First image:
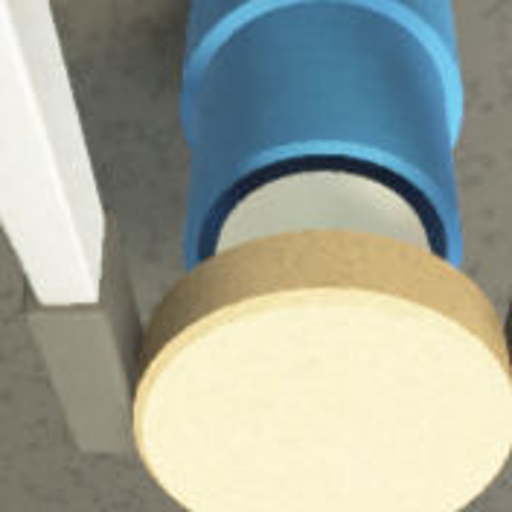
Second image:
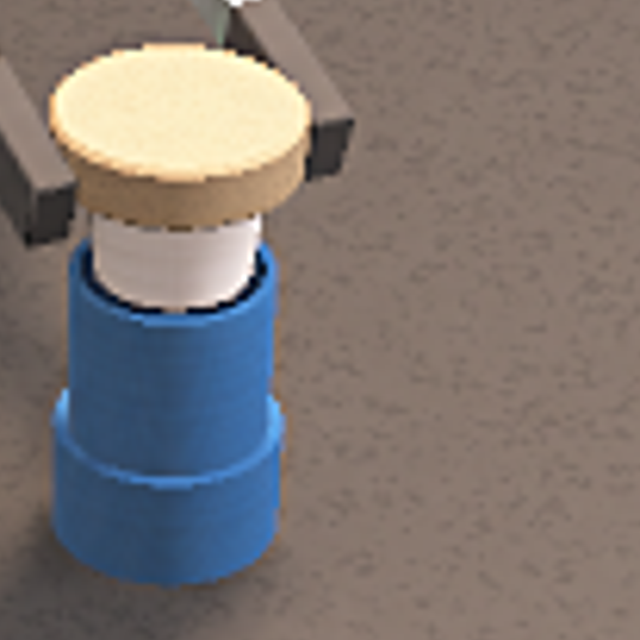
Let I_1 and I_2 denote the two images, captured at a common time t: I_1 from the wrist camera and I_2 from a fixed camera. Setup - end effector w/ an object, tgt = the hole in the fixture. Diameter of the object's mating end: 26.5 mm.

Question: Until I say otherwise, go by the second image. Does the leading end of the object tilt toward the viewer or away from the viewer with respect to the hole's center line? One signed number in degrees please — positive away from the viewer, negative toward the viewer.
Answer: 0

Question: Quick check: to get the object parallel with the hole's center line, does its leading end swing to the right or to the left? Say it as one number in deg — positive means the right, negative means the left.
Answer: 0
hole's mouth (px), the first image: (322, 256)
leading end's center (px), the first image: (322, 257)
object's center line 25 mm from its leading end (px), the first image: (324, 426)
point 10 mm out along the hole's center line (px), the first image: (323, 319)
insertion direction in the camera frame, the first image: [0.00, -0.76, 0.65]
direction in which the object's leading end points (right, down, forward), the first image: [0.00, -0.76, 0.65]
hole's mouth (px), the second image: (172, 267)
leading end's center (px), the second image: (172, 266)
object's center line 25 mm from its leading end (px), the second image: (177, 116)
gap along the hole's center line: 0 mm
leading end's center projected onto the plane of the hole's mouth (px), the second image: (172, 267)
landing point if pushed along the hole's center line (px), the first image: (322, 256)
